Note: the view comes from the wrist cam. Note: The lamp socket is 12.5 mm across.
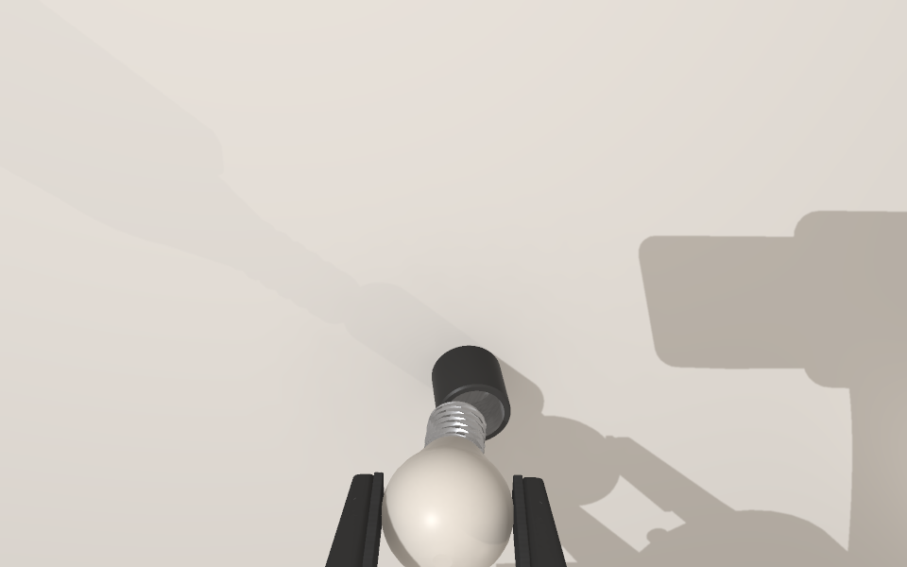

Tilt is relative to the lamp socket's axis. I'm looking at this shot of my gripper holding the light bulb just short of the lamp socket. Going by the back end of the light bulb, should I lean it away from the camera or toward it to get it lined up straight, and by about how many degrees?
Away from the camera, 4°
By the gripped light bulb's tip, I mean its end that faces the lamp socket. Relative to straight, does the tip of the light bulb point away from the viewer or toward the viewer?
away
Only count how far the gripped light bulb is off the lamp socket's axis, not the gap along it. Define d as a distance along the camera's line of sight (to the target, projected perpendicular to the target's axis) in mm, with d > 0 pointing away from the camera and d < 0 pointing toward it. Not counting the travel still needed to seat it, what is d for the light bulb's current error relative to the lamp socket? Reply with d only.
-1
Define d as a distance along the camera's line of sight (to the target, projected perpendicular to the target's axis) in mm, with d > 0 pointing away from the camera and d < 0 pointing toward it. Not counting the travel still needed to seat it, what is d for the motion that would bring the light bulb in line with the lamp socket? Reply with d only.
1
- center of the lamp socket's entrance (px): (474, 415)
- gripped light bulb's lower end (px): (456, 423)
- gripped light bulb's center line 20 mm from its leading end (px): (450, 489)
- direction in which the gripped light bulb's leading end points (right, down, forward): [0.07, -0.47, 0.88]
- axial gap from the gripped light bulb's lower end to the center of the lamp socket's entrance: 3 mm
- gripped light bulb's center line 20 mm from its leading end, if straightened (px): (468, 492)
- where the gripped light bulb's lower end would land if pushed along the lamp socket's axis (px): (455, 415)
